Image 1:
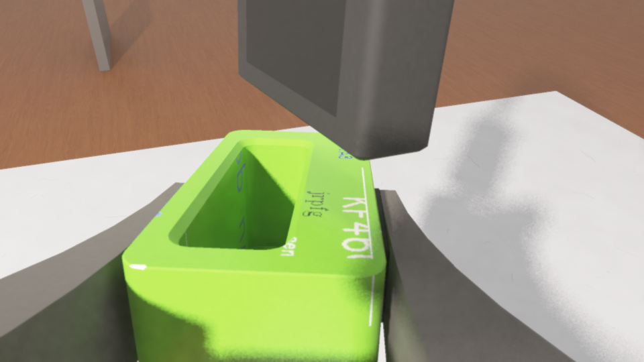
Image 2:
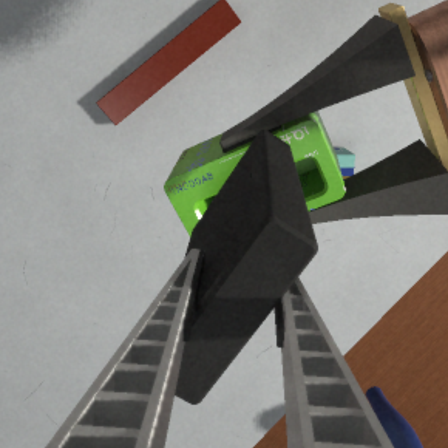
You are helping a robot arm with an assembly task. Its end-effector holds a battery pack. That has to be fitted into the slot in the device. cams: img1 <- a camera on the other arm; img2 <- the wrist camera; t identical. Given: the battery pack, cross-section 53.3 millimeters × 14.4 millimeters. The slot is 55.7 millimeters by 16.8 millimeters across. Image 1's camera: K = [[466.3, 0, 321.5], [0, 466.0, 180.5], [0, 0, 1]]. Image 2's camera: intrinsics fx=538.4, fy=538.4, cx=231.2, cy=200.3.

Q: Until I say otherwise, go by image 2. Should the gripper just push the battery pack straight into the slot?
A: Not yet. Tilt the battery pack's back end 3° to the left and 5° away from the viewer, pivoting on its tip. Roll it 32° clockwise, as seen from its back end. Move the battery pack 0.86 cm to the right and 0.79 cm away from the viewer. Then slide it straight in.

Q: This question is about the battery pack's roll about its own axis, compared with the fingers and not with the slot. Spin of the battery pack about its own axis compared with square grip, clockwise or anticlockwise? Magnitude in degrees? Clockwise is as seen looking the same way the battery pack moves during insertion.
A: 30° clockwise

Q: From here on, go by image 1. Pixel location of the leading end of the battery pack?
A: (315, 107)

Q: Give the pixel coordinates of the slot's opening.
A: (258, 178)

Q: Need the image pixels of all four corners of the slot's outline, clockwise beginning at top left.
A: (245, 139), (309, 141), (283, 246), (171, 241)

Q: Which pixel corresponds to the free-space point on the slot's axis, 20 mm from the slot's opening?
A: (255, 79)

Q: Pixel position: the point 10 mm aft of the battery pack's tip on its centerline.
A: (319, 56)

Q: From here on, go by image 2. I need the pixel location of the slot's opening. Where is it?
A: (259, 197)

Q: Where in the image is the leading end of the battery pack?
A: (240, 190)

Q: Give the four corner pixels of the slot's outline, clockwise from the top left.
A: (194, 204), (312, 156), (327, 190), (211, 235)

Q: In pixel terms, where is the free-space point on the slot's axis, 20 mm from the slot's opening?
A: (257, 217)

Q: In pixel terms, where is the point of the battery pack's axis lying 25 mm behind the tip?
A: (238, 212)

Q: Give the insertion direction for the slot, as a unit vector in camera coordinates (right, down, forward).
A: [0.10, -0.40, 0.91]

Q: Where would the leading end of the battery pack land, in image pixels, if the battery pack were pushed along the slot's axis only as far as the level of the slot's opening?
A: (242, 177)

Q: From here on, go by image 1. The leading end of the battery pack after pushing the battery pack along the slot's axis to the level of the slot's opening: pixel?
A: (314, 175)
